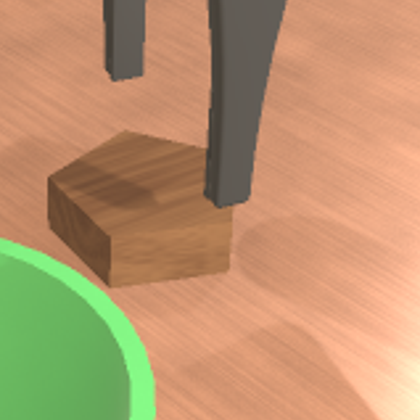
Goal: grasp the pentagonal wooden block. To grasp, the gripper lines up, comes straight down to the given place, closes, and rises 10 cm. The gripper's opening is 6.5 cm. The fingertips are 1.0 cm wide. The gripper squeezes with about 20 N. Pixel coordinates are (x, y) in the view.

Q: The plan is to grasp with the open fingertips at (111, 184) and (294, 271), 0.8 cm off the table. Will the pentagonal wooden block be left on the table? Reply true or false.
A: true
